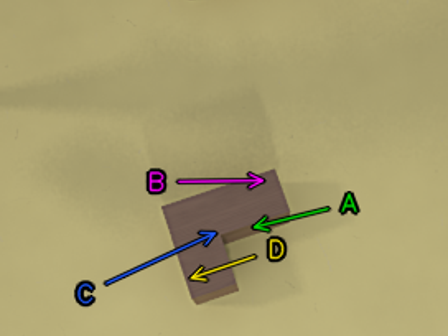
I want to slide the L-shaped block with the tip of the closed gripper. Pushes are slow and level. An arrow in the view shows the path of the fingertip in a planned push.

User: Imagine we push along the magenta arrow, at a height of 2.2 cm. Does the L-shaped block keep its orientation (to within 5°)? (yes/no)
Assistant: no

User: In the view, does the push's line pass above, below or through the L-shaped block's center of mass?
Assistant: Above it

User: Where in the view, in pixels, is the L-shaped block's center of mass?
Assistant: (221, 231)
